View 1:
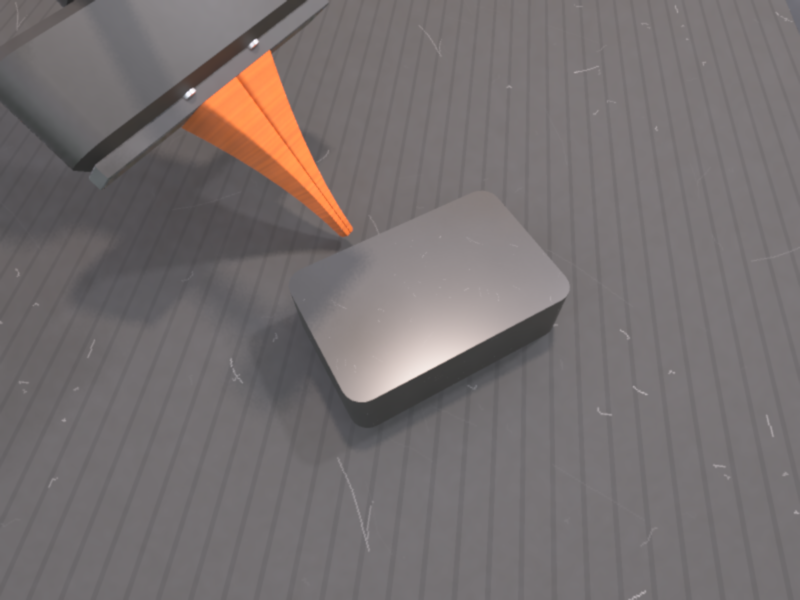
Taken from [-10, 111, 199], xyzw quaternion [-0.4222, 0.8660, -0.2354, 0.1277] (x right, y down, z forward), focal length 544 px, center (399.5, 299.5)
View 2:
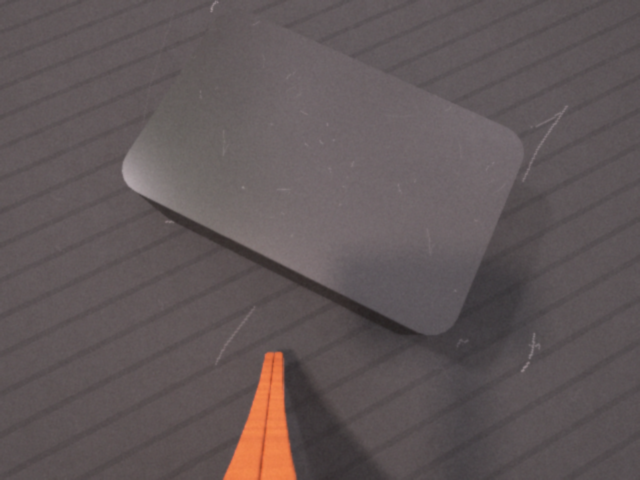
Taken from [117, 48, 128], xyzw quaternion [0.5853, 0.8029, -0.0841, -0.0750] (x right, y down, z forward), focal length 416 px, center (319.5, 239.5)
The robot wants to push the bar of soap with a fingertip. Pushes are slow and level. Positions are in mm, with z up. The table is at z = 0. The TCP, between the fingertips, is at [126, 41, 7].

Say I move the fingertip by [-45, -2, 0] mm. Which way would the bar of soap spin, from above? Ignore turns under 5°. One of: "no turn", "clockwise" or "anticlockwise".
no turn
